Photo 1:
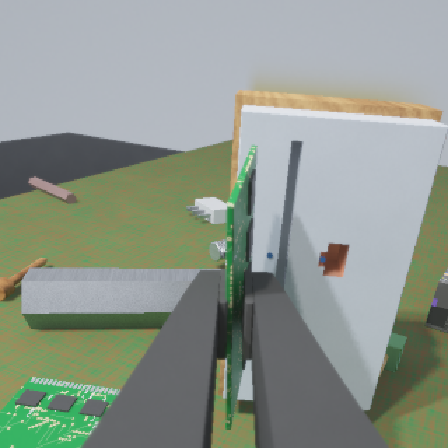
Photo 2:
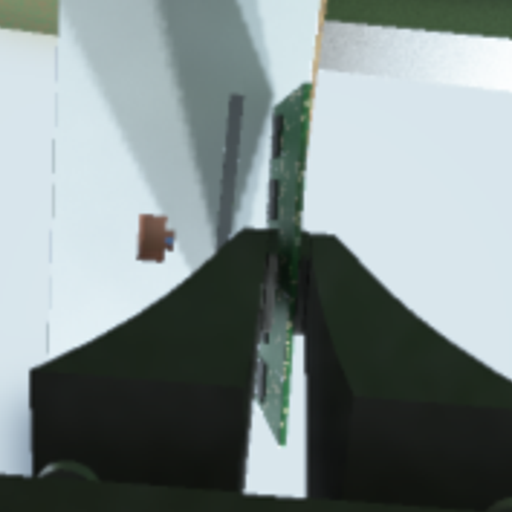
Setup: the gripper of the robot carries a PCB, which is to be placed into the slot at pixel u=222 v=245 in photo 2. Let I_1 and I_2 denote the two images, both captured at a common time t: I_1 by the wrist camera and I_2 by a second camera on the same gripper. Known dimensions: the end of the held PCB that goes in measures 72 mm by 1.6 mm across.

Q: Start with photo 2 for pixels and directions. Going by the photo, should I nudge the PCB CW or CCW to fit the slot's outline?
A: Nudge it 2° CW.

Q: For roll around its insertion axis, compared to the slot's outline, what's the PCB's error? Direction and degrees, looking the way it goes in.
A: Counterclockwise 2°

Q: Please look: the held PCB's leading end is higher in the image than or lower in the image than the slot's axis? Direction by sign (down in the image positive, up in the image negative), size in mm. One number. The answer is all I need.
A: 2.0

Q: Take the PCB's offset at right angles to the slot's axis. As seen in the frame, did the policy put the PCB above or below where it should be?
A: Below

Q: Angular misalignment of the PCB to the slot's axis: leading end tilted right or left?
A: Left

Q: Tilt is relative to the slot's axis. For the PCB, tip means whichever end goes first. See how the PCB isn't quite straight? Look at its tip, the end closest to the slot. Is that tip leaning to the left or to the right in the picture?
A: Left

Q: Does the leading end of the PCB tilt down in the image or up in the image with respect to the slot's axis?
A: Down

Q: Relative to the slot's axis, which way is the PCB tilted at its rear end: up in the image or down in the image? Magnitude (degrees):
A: Up, 7°
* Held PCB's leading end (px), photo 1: (250, 257)
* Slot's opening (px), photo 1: (283, 256)
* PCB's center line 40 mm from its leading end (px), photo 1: (230, 333)
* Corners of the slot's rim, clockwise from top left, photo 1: (291, 140), (303, 141), (276, 346), (267, 346)
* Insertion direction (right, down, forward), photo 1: [0.05, -0.50, 0.86]
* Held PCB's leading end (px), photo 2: (266, 257)
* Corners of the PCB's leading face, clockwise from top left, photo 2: (272, 113), (279, 114), (261, 392), (254, 392)
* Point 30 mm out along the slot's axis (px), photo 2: (219, 269)
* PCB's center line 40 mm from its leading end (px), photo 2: (292, 270)
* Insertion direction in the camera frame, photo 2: [-0.03, -0.30, 0.95]
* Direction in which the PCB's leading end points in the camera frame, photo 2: [-0.13, -0.18, 0.97]
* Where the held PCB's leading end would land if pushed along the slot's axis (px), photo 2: (265, 253)
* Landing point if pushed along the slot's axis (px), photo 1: (250, 251)

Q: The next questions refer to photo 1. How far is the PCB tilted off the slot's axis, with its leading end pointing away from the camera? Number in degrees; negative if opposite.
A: -7

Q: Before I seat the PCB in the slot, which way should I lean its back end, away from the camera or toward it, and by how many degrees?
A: Toward the camera, by 7 degrees.
